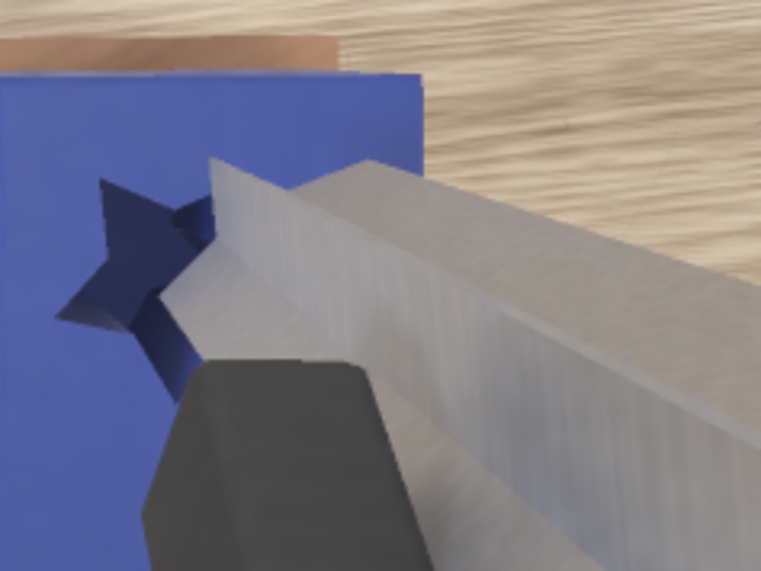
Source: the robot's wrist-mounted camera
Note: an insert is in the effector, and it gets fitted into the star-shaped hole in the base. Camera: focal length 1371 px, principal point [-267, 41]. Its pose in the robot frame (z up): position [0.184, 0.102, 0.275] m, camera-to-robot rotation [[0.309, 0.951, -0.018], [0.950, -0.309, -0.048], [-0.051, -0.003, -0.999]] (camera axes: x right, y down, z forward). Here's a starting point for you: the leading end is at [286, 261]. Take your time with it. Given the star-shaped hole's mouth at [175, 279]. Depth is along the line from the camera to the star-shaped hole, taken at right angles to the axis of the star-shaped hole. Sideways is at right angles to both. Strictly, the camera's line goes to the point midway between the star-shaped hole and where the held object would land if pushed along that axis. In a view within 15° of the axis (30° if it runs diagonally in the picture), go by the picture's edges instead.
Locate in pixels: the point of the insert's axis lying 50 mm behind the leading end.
[507, 424]

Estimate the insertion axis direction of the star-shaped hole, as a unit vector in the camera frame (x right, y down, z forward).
[0.05, 0.00, 1.00]

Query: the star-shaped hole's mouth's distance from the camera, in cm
15.0 cm

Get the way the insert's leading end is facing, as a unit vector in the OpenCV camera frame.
[0.17, -0.01, 0.98]

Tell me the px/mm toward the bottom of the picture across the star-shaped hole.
9.7

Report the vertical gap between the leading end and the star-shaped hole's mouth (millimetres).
22 mm

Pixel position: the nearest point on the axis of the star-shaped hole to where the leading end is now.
[245, 323]

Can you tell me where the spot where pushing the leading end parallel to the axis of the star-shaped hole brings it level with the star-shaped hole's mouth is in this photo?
[210, 227]

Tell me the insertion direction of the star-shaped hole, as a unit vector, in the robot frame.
[0.00, 0.00, -1.00]

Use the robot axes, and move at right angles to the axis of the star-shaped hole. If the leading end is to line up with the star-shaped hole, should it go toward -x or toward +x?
+x

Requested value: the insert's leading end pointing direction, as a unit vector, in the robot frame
[0.03, 0.12, -0.99]

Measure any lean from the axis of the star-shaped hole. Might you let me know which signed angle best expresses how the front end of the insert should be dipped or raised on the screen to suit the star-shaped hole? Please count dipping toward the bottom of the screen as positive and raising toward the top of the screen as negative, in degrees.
+4°

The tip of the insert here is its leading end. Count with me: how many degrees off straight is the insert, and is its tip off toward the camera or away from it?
6 degrees, away from the camera.

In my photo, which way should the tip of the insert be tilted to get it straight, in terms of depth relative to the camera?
Toward the camera

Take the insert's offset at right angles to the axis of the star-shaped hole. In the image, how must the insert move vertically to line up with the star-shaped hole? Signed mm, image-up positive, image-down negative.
-6 mm

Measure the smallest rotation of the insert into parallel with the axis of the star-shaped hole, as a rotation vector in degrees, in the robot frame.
[-7, 2, 0]
